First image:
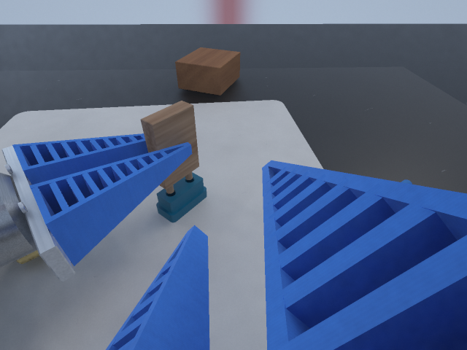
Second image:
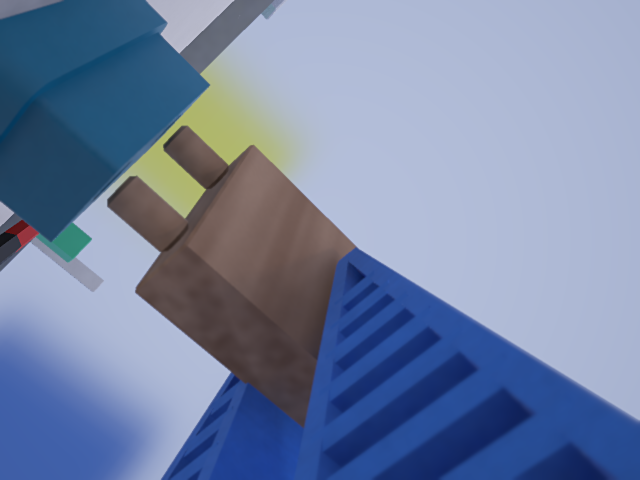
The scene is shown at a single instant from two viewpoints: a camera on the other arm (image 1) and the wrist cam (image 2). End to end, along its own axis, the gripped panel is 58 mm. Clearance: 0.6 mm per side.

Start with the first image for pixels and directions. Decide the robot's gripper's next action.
It's lined up and straight, so push it straight in.
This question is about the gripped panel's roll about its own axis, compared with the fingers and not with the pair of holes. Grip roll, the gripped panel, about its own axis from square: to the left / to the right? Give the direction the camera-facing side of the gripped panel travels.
right
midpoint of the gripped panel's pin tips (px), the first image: [180, 184]
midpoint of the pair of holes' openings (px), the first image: [180, 186]
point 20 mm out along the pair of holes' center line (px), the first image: [177, 164]
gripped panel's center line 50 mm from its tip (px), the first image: [170, 123]
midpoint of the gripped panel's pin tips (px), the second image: [148, 158]
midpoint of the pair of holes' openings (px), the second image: [141, 153]
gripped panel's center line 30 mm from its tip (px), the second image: [301, 299]
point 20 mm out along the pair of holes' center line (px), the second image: [247, 250]
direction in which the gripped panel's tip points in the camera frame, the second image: [-0.69, -0.67, -0.28]
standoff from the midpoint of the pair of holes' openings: 1.1 mm
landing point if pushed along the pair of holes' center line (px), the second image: [141, 152]
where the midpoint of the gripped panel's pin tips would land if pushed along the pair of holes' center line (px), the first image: [180, 186]
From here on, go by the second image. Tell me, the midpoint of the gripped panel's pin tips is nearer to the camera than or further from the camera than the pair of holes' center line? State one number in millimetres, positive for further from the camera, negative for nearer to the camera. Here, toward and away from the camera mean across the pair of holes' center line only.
-0.2
